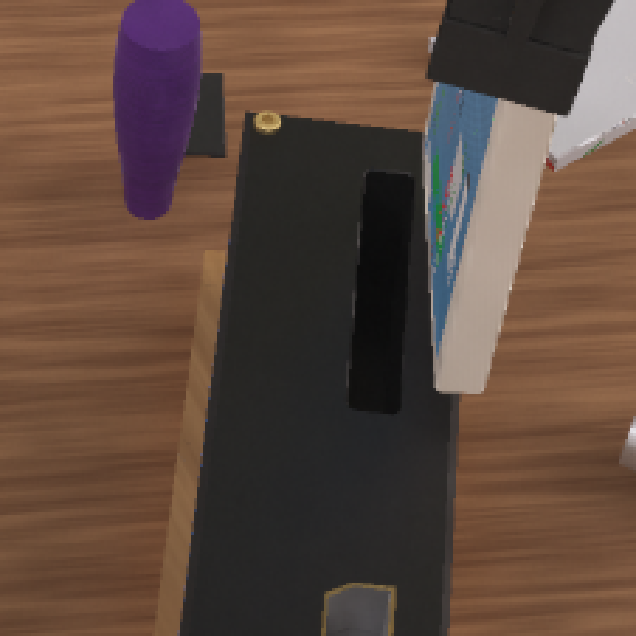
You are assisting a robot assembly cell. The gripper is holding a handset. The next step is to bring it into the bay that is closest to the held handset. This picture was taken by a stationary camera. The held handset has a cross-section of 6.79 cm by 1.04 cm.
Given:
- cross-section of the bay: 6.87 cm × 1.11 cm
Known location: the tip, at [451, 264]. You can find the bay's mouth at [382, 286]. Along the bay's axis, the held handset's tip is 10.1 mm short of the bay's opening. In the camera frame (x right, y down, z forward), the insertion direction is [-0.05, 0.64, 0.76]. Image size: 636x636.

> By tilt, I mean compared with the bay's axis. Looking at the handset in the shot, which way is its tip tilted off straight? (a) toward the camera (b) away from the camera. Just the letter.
b

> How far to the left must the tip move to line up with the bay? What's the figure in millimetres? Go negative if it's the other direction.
14

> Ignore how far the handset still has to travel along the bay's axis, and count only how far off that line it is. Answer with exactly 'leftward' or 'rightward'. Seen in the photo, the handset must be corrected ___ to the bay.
leftward

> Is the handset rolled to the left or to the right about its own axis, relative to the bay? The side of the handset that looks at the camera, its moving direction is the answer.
Right

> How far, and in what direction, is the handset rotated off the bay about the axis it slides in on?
5 degrees counterclockwise

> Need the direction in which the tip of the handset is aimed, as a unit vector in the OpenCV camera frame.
[-0.04, 0.60, 0.80]

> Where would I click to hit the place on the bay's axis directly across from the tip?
[387, 256]

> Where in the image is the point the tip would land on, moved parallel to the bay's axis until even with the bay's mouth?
[445, 294]
